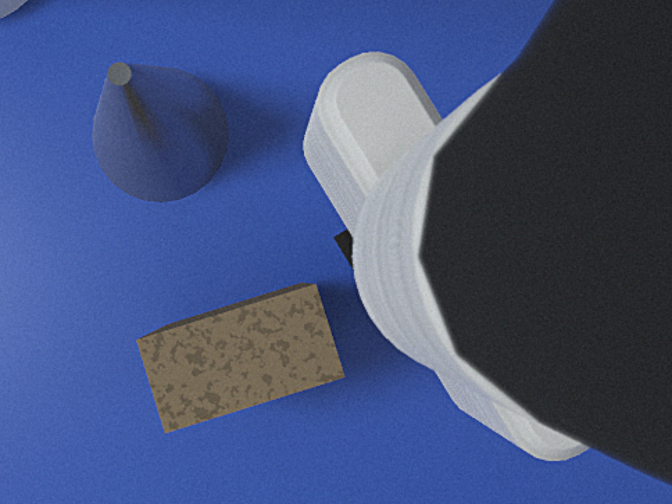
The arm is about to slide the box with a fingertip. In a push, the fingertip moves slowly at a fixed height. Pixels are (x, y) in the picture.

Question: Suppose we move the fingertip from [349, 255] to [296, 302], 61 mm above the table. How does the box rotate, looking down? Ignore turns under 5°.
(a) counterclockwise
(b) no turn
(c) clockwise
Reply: b
